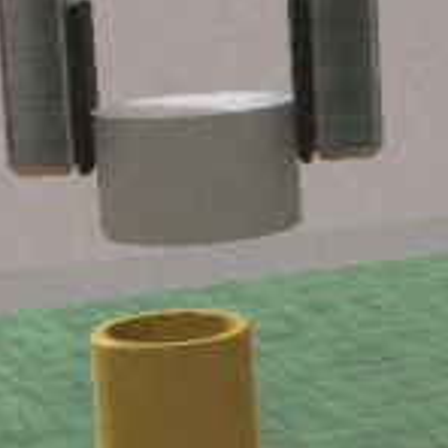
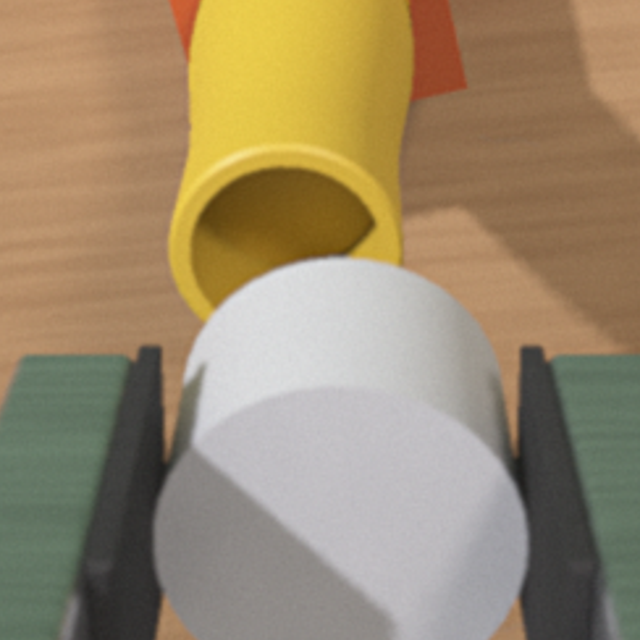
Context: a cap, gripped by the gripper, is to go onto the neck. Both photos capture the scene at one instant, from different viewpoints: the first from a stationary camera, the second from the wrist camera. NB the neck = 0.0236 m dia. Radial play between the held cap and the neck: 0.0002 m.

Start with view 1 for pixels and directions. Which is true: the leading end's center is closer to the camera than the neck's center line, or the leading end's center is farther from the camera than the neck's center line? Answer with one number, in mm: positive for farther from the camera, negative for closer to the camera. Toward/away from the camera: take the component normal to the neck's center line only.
-5.3
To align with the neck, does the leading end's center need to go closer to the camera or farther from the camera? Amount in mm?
Farther, 5.3 mm
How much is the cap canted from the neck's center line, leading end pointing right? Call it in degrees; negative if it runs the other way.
0.7
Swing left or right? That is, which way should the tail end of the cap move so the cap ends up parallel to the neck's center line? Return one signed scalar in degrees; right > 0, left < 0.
0.7
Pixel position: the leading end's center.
(202,227)
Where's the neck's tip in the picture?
(170,327)
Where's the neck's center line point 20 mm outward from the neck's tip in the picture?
(161,192)
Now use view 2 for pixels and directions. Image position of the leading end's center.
(343,399)
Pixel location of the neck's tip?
(286,253)
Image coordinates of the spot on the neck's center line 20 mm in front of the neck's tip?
(276,381)
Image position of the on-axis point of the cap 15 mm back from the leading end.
(340,523)
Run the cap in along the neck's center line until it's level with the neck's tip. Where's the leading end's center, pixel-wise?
(343,299)
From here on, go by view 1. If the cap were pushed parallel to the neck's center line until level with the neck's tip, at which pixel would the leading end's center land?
(208,333)
